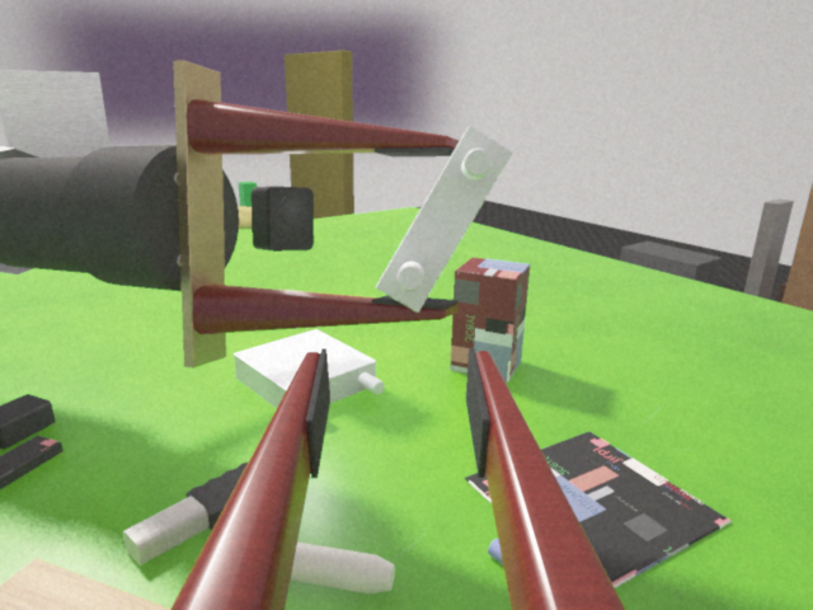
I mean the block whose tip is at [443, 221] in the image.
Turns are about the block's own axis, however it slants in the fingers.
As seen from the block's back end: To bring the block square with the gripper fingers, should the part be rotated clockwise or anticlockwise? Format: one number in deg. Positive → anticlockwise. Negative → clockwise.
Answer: -29
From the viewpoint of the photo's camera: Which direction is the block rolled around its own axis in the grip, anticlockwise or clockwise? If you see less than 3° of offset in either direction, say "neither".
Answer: Clockwise
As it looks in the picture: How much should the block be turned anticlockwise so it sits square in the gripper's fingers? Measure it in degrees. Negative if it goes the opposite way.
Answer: +29
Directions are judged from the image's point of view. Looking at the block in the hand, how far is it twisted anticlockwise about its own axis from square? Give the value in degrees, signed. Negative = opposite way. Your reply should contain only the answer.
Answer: -29
